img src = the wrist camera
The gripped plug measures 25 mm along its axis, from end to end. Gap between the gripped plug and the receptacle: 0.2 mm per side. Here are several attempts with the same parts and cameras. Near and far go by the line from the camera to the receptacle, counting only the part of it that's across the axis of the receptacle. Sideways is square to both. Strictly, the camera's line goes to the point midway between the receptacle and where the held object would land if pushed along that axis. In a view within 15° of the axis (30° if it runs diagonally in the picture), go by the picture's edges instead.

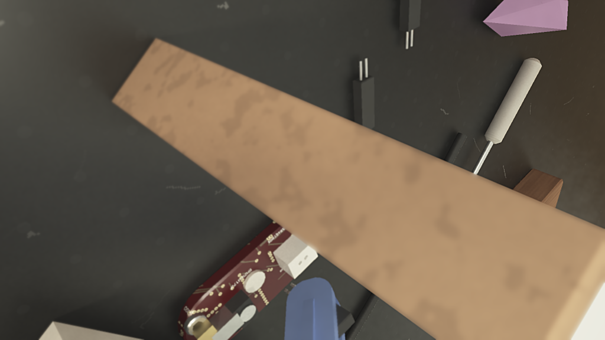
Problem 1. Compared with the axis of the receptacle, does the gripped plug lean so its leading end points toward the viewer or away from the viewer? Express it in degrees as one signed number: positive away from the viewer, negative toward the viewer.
14.4

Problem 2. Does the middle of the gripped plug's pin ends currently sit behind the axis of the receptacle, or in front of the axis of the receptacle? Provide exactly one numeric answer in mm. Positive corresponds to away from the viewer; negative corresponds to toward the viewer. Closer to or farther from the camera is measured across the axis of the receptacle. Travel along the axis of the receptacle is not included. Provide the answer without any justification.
-2.7

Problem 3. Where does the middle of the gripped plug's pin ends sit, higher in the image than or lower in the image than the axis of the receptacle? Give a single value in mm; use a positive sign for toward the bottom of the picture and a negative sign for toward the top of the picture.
9.2

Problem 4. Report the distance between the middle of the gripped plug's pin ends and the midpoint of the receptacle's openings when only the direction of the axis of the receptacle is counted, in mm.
3.4

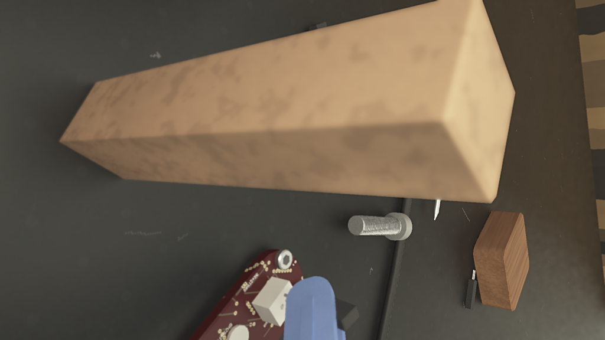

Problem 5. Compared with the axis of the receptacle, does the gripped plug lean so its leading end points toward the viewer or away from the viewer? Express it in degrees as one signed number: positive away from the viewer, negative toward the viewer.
6.9

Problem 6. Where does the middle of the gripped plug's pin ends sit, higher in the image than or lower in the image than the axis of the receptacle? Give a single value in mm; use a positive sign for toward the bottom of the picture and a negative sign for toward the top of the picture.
-3.3

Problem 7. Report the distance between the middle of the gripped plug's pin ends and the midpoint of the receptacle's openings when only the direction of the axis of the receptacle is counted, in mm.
0.4

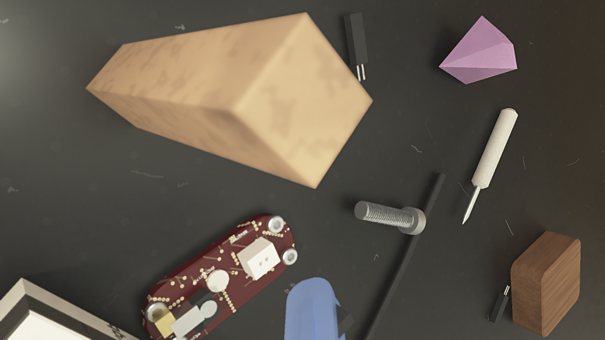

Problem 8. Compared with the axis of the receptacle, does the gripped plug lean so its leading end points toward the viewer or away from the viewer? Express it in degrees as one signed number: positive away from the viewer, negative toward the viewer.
0.0

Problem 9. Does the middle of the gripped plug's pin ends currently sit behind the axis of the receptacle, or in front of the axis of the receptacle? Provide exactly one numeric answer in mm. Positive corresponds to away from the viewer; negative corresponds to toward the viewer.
-1.1

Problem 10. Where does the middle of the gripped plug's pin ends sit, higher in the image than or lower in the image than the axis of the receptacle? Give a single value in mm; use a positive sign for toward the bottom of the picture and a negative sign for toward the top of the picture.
2.4

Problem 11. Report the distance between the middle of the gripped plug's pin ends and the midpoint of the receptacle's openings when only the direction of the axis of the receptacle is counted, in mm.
17.8

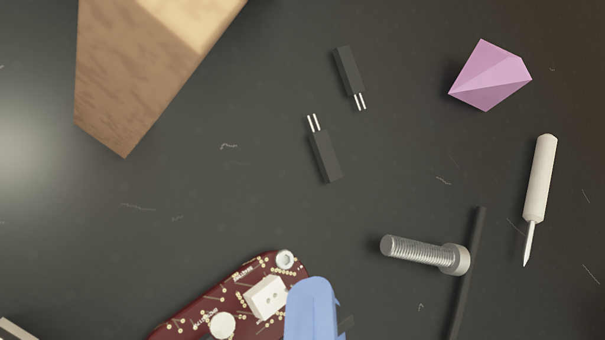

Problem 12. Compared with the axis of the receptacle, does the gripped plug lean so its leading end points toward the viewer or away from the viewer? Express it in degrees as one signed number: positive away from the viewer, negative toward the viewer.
-15.1

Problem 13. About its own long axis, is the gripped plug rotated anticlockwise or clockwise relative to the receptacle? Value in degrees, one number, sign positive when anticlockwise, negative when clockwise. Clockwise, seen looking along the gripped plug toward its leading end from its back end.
-7.6

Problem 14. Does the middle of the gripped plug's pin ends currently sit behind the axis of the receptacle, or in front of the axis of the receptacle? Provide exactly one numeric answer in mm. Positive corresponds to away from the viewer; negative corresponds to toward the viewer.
3.6

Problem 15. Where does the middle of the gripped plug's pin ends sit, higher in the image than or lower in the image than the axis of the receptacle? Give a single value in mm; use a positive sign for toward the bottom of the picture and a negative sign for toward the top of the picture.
-4.2

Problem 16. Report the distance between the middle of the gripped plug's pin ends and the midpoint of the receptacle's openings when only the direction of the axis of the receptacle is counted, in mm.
1.6

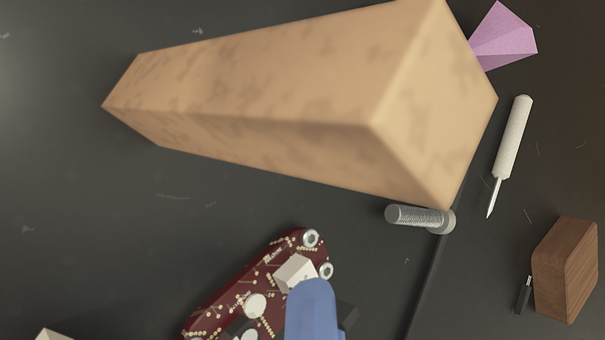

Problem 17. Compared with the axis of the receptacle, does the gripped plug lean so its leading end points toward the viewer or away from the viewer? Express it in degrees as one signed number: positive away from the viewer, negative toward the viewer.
-0.8

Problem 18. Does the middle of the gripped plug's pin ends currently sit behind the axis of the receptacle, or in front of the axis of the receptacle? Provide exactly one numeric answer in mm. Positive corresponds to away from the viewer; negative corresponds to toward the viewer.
-4.2

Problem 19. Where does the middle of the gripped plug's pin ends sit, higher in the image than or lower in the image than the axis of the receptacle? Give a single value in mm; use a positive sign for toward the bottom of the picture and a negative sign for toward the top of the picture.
5.1

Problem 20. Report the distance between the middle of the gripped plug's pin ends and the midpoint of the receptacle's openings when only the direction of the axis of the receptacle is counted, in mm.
0.3

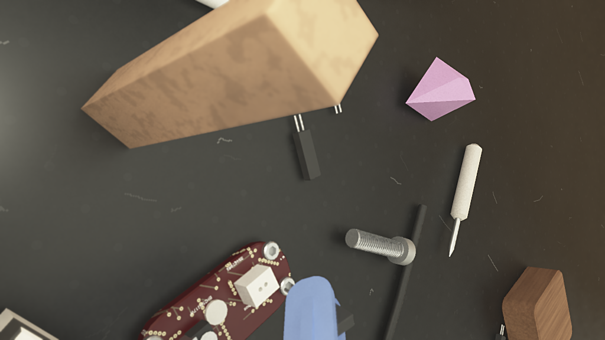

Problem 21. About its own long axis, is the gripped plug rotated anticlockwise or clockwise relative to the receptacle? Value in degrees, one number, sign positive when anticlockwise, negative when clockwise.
-8.0

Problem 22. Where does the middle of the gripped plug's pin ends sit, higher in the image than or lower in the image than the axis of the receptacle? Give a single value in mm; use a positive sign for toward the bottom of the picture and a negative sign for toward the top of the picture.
-1.8

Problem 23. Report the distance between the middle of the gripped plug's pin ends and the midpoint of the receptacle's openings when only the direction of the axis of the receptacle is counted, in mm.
12.7

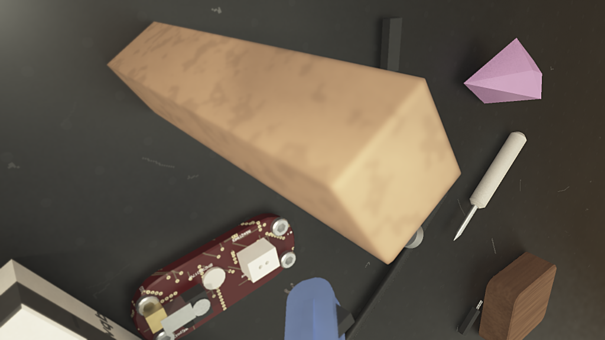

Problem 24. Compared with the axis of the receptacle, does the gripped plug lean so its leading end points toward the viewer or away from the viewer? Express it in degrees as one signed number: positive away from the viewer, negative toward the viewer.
6.9

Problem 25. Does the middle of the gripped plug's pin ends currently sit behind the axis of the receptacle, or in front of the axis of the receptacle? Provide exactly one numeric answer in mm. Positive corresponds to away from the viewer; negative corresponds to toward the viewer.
0.0

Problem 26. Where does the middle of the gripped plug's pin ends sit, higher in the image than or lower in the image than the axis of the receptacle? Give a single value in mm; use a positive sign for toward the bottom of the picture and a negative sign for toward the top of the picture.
0.1

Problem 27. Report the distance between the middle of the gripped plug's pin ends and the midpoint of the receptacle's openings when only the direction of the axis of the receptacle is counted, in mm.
13.8

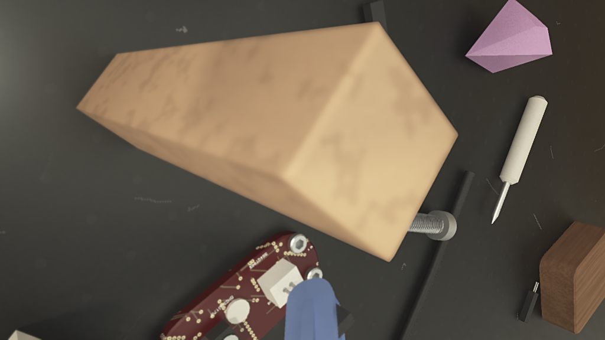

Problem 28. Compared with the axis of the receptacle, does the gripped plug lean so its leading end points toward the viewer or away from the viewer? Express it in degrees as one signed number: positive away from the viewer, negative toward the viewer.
0.0

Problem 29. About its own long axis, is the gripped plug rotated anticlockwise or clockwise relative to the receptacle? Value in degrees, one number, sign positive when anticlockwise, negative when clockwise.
0.0

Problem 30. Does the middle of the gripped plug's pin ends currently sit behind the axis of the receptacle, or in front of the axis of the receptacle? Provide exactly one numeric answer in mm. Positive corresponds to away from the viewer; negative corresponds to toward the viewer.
0.0

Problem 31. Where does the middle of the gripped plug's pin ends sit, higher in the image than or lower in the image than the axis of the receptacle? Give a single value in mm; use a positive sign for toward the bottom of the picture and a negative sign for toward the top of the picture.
0.0

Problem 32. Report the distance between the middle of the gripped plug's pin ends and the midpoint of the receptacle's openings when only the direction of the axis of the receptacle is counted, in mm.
0.1
